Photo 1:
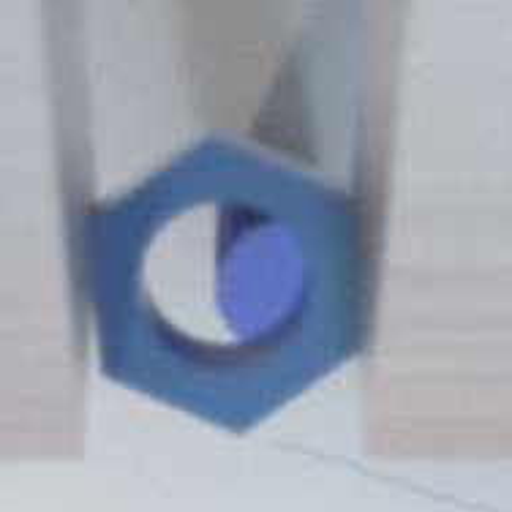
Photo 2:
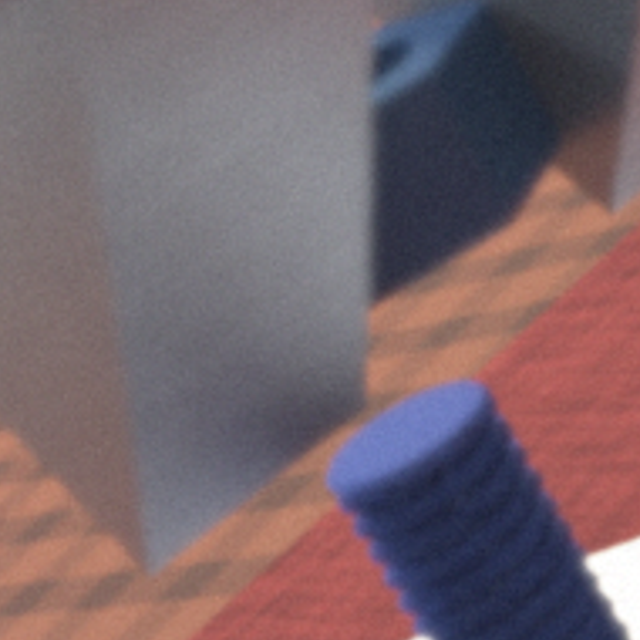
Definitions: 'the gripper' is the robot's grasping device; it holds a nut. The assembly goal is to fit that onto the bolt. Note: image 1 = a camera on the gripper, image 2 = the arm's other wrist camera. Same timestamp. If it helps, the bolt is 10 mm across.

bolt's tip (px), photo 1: [285, 287]
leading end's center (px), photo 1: [224, 264]
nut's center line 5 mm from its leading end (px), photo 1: [224, 277]
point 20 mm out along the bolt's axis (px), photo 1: [295, 347]
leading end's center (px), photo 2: [408, 238]
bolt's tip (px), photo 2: [405, 431]
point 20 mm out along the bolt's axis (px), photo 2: [206, 100]
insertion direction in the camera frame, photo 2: [0.49, 0.84, 0.23]
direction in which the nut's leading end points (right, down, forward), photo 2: [0.49, 0.84, 0.23]
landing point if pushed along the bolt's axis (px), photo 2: [495, 387]
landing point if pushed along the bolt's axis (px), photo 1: [224, 242]
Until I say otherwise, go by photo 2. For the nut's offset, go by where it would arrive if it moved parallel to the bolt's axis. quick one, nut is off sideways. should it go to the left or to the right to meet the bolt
to the left
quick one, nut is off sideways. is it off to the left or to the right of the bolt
to the right
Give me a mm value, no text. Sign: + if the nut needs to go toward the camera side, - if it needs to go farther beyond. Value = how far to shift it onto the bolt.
-1.2
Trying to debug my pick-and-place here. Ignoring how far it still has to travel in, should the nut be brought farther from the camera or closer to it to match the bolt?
Farther
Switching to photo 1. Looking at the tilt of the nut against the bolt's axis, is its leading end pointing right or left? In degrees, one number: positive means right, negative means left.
0
